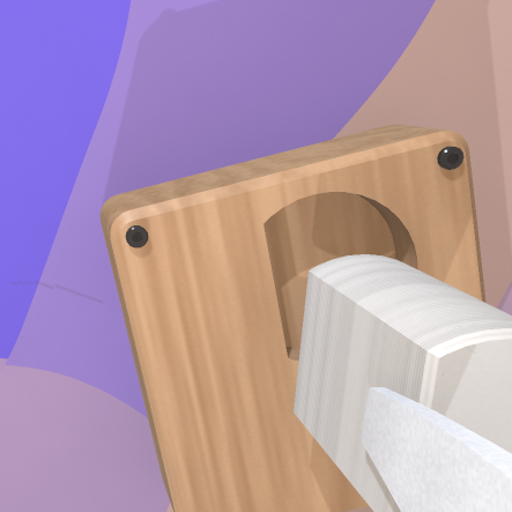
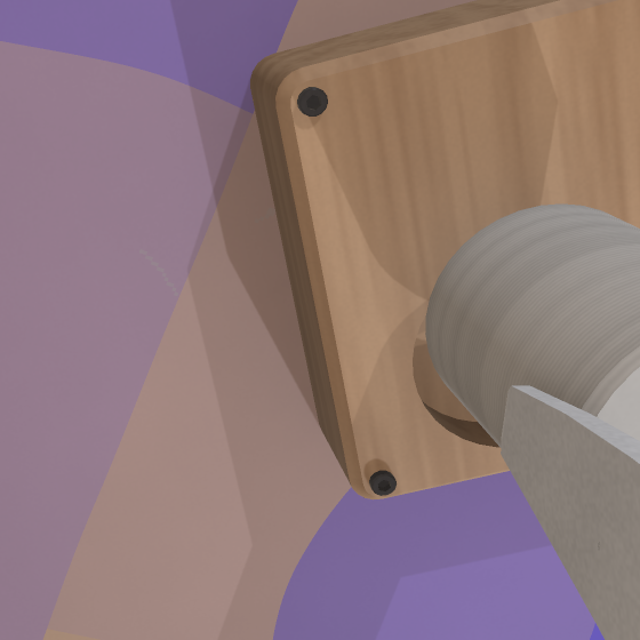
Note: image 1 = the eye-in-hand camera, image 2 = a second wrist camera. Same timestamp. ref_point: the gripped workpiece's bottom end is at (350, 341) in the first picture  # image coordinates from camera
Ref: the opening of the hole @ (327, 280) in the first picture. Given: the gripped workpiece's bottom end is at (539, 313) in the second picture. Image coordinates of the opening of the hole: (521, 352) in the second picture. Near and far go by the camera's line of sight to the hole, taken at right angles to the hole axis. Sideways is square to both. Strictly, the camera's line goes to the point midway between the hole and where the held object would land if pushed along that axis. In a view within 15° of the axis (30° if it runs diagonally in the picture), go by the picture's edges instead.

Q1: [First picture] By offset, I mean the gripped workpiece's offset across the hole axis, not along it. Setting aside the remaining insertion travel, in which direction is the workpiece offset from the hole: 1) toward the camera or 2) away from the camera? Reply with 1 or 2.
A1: 2

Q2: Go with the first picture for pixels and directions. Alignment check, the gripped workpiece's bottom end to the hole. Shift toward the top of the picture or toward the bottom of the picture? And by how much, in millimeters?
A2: up, 7.4 mm

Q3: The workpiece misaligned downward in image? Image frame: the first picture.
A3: Yes

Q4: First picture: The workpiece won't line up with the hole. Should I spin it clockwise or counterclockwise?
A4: Spin it 15° counterclockwise.

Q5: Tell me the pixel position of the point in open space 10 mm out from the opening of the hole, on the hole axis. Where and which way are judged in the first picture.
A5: (348, 294)

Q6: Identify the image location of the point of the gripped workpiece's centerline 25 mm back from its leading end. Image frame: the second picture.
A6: (633, 384)

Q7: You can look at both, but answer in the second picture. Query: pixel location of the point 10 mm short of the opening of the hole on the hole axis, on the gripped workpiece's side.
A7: (552, 378)

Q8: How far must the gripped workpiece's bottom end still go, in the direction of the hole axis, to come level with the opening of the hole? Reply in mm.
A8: 7.9 mm

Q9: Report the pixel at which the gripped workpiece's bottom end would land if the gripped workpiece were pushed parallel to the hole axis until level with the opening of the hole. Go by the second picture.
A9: (515, 294)

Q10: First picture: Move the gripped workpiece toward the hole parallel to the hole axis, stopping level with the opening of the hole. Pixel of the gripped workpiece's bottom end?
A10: (334, 328)

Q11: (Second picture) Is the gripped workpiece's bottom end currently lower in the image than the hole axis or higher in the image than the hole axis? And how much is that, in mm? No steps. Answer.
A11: higher, 7.0 mm

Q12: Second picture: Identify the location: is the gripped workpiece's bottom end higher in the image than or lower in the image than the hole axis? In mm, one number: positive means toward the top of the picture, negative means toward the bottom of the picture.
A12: 7.0
